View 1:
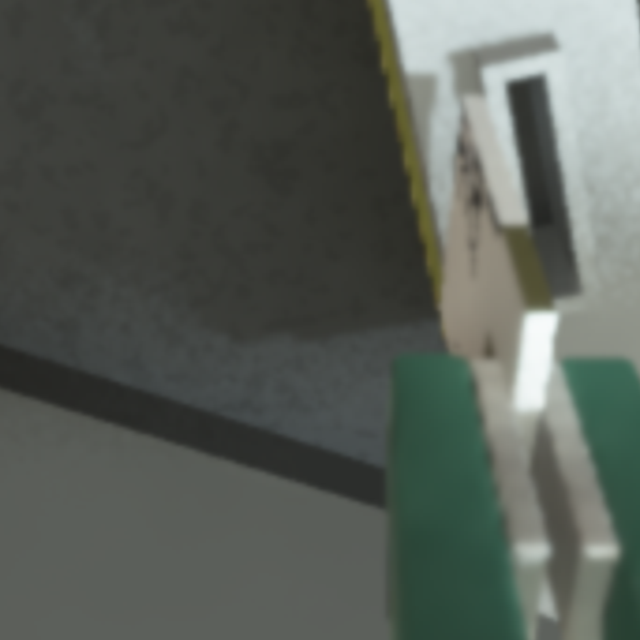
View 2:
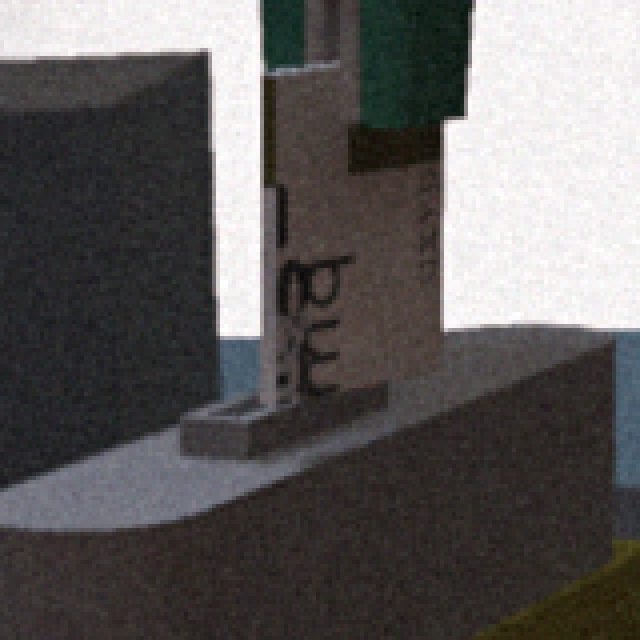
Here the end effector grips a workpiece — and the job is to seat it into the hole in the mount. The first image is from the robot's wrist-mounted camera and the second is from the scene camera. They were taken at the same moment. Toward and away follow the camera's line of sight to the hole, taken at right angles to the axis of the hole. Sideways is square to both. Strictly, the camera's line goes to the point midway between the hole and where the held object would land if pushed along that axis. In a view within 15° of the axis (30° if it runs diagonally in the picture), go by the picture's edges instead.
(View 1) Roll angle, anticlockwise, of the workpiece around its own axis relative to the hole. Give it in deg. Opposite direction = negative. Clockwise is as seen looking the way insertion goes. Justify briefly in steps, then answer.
Across its leading end, its midline runs from [450, 205] to [472, 205]
Matched to the hole, that would run from [450, 207] to [471, 203]
So it's rolled about 15° clockwise
Answer: -15

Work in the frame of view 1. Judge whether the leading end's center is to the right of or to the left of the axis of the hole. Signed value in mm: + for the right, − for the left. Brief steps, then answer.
Leading end at [461, 205], hole at [544, 192]
Gap along the axis ≈ 1.2 mm
Pushed straight in, it lands at [459, 198]
Its miss has a component of 82.8 px to the left
Scale that way ≈ 10.48 px/mm
Offset = 82.8 / 10.48 = 7.9 mm
Answer: -7.9
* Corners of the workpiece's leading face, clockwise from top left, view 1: [461, 94], [484, 95], [460, 307], [439, 306]
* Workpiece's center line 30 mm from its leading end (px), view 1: [517, 425]
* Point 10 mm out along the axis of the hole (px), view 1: [569, 251]
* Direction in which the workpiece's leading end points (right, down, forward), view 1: [0.02, -0.43, 0.90]
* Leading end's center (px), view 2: [352, 387]
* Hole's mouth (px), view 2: [286, 392]
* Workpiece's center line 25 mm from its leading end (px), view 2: [354, 134]
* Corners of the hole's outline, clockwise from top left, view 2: [204, 414], [330, 368], [364, 370], [239, 417]
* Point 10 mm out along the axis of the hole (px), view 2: [284, 294]
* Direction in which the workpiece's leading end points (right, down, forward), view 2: [0.05, 0.96, 0.28]
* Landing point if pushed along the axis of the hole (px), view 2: [353, 399]

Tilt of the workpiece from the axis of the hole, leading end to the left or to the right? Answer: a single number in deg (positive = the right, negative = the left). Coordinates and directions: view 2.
-1
